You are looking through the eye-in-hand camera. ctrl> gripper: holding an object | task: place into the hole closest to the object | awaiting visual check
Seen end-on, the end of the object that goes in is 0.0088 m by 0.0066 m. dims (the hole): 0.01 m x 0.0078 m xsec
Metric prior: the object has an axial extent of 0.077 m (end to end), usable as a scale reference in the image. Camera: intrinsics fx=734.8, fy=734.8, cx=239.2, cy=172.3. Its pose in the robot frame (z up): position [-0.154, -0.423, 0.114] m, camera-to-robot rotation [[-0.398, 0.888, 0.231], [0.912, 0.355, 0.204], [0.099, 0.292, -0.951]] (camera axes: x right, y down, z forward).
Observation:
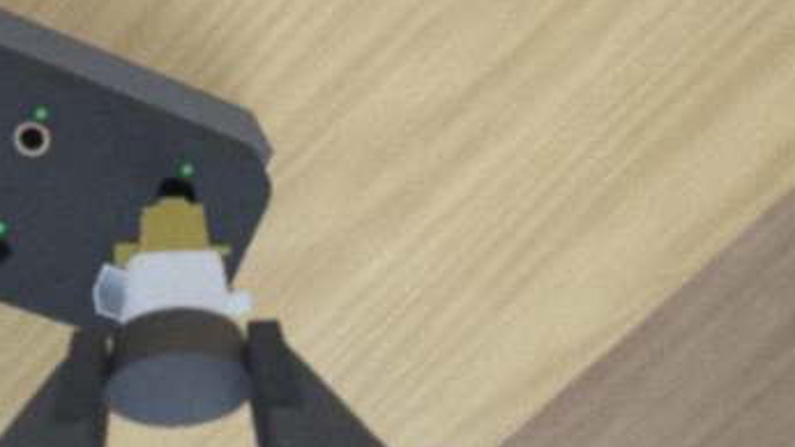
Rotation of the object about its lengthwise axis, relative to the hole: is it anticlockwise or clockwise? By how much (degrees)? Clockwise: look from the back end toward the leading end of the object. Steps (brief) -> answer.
Across its leading end, its midline runs from (158, 208) to (187, 207)
Matched to the hole, that would run from (159, 203) to (185, 212)
So it's rolled about 24° anticlockwise
=> Anticlockwise, 24°
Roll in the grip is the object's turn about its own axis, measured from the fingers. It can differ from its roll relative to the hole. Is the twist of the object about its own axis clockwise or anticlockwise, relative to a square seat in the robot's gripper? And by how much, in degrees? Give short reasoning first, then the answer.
Across its leading end, its midline runs from (158, 208) to (187, 207)
Square in the fingers, that would run from (158, 208) to (187, 207)
So it's rolled about 0°
=> 0°
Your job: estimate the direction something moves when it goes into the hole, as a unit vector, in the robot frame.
[0.00, 0.00, -1.00]
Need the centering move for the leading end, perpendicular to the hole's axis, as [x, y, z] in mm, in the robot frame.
[-2.6, 0.1, 0.0]
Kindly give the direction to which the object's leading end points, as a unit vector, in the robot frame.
[0.00, 0.00, -1.00]
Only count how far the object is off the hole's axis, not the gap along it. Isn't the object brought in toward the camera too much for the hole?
No
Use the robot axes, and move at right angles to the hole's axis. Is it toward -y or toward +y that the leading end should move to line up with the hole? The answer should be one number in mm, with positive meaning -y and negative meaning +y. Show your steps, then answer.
Move to the right ≈ 1.1 mm, along [-0.41, 0.91, 0.00]
Move further from the camera ≈ -2.3 mm, along [0.91, 0.41, 0.00]
y: 1.1 × 0.91 + -2.3 × 0.41 = 0.1 mm
=> -0.1
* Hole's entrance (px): (176, 193)
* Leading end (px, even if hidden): (172, 208)
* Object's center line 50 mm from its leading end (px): (176, 302)
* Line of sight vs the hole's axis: 19°
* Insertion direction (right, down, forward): [-0.10, -0.29, 0.95]
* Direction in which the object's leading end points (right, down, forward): [-0.10, -0.29, 0.95]
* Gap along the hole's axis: 4.1 mm
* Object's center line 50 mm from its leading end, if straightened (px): (176, 302)
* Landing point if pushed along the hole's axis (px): (172, 202)
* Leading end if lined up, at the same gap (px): (177, 198)
